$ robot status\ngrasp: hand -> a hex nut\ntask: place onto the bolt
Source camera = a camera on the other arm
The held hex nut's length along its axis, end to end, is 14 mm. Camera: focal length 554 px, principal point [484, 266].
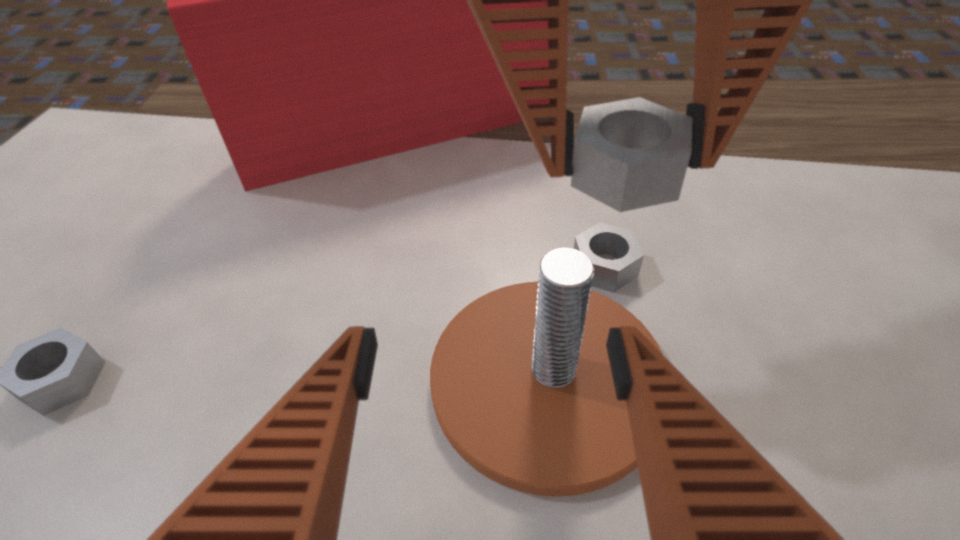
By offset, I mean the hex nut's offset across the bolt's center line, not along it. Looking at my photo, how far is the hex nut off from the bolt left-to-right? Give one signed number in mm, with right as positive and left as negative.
+11.6 mm

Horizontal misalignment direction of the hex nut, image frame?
right

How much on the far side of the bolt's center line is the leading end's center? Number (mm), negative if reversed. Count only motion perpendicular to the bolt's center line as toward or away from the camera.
4.9

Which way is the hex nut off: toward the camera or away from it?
Away from the camera, 4.9 mm.

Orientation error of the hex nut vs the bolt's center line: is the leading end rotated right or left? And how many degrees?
right, 1°

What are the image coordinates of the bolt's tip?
[566, 265]

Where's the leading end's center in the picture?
[626, 176]

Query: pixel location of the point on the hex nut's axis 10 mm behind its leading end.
[632, 141]

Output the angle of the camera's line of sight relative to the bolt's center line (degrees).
44°

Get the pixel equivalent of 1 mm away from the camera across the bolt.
2.5

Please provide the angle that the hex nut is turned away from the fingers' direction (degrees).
24°

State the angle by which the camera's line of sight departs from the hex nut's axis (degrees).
54°

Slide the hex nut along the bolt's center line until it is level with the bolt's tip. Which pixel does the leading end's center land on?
[609, 260]

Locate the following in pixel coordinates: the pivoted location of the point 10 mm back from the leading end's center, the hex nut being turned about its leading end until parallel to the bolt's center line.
[633, 142]
